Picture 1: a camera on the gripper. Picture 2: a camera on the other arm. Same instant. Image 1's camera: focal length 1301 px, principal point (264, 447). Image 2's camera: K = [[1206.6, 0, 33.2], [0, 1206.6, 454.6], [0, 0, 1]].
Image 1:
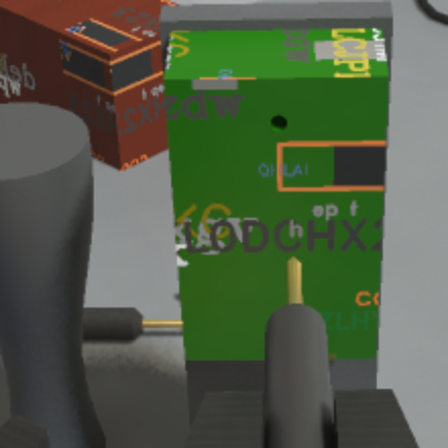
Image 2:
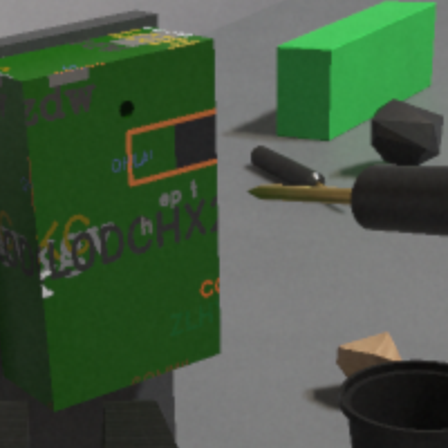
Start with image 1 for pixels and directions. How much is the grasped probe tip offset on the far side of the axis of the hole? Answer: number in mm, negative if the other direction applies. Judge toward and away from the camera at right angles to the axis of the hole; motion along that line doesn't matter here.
8.1
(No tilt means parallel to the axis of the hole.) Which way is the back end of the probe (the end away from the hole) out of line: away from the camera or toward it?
Toward it
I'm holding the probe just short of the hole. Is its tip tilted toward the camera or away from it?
Away from the camera.
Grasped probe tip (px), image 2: (247, 191)
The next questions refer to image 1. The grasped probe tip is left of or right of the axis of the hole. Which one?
Right
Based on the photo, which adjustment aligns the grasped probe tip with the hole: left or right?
Left
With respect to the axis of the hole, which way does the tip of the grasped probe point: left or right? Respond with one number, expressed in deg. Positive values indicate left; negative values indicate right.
0
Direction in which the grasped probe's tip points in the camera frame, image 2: [-0.47, -0.22, 0.85]
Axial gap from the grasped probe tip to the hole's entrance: 28.9 mm
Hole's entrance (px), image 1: (278, 123)
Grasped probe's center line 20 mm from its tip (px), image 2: (340, 196)
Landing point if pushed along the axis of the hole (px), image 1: (292, 166)
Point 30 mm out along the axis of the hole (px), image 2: (240, 142)
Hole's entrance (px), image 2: (126, 109)
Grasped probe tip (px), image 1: (293, 257)
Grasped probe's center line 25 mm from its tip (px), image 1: (295, 326)
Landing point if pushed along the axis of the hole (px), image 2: (140, 155)
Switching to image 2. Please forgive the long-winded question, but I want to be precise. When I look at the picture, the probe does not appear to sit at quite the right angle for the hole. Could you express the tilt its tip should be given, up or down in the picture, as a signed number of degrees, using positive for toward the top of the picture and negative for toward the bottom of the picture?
+10°
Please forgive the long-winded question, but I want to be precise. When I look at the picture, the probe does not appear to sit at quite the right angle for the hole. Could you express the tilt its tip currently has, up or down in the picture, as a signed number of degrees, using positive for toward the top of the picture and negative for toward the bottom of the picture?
-10°
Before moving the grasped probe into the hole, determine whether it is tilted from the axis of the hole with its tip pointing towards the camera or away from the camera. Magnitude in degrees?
4° away
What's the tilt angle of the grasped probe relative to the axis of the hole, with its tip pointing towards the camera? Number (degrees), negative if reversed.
-4
